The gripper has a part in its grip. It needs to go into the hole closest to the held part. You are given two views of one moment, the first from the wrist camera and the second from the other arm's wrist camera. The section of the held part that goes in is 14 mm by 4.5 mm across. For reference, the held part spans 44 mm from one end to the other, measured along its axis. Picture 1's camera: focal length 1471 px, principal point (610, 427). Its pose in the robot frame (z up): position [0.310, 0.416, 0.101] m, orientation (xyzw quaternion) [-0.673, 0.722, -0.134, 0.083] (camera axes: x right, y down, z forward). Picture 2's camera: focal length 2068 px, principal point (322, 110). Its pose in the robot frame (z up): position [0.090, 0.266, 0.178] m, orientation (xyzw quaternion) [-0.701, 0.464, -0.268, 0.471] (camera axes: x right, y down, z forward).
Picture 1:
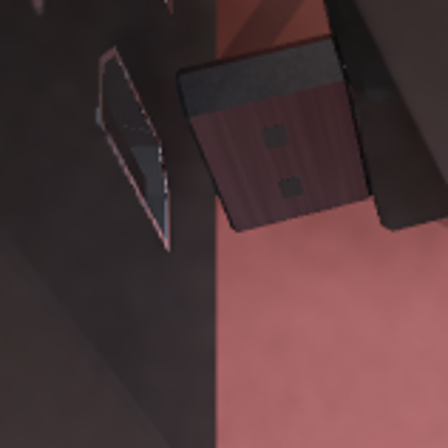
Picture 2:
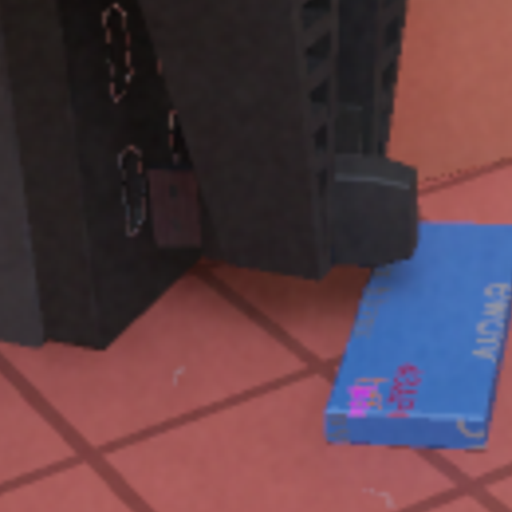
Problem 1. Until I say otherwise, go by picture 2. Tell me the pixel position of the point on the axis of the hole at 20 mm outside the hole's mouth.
(239, 206)
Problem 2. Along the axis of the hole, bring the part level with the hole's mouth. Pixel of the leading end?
(137, 198)
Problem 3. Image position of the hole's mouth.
(133, 189)
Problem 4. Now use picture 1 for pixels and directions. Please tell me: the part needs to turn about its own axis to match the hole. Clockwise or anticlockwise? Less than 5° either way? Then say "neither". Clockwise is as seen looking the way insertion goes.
neither
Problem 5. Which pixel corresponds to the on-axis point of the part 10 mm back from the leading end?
(368, 106)
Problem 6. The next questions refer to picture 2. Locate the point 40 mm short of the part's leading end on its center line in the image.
(388, 211)
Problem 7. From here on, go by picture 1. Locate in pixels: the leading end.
(202, 147)
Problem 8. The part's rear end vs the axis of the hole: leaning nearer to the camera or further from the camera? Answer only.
Further
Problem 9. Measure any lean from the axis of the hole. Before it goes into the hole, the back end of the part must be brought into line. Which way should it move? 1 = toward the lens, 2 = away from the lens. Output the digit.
1
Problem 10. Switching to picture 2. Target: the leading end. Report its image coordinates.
(153, 201)
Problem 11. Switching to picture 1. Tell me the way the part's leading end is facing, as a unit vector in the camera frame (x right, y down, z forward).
[-0.95, 0.27, -0.15]
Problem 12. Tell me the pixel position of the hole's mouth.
(136, 144)
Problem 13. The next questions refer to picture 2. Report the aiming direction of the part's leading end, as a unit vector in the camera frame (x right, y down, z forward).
[-0.98, -0.03, 0.21]
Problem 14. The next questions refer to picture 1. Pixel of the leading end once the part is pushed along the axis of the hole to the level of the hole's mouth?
(146, 150)
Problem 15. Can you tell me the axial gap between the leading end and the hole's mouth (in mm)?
3 mm
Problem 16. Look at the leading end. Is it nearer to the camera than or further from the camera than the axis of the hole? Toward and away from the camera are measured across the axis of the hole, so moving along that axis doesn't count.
Further
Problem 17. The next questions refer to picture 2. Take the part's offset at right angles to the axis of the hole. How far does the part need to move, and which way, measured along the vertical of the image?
2 mm toward the top
